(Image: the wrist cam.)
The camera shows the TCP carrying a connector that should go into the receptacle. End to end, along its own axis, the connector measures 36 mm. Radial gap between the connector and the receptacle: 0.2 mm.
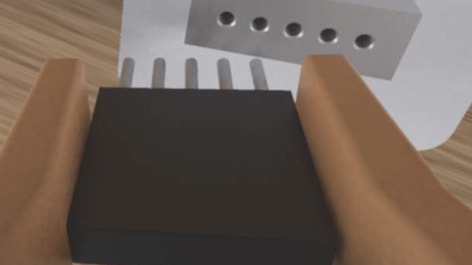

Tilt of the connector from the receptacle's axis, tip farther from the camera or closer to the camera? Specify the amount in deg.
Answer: Farther, 0.6°

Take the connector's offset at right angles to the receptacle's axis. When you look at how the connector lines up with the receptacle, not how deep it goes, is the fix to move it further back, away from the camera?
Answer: No

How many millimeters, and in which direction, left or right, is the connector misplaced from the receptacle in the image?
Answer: 15.4 mm, left

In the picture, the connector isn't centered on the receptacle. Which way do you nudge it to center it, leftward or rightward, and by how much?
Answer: Rightward, 15.4 mm

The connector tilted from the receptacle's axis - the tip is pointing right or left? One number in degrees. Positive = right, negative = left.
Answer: -6.6

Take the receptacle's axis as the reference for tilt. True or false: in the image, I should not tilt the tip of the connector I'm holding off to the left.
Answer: True

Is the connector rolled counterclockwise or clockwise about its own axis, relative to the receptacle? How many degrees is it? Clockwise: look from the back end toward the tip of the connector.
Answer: Counterclockwise, 7.8°

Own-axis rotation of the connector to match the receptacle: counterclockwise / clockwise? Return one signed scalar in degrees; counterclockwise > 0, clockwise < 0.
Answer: -7.8
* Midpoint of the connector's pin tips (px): [191, 62]
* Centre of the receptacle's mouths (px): [293, 30]
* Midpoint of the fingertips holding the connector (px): [189, 104]
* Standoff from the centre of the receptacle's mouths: 2.6 mm
